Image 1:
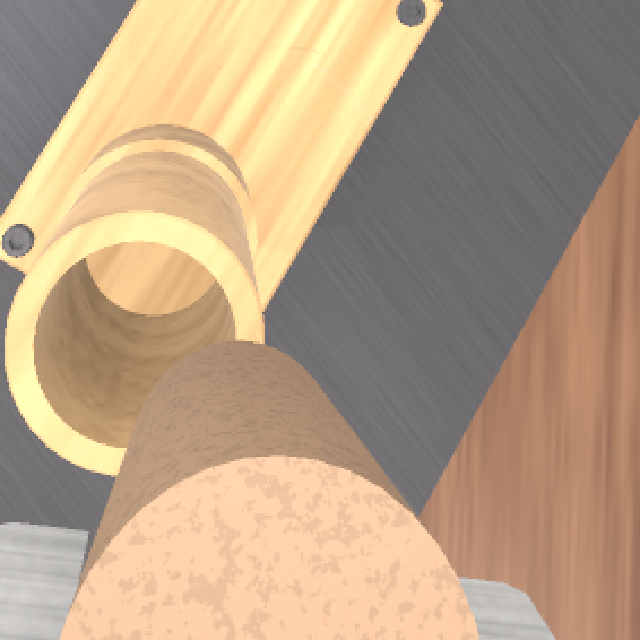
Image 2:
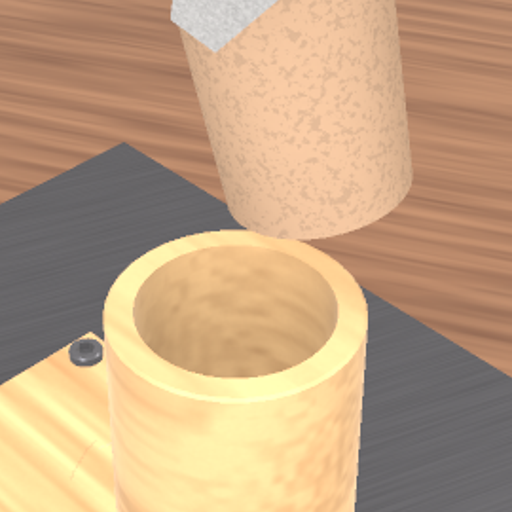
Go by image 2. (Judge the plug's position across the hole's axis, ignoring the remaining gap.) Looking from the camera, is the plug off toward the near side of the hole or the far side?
Far side

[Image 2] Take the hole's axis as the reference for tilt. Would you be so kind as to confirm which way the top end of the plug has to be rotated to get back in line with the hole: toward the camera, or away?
Toward

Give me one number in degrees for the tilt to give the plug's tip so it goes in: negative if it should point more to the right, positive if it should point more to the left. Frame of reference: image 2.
+11°

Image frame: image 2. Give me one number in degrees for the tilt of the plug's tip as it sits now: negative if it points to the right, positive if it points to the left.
-11°

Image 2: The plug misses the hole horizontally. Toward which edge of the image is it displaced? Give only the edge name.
right
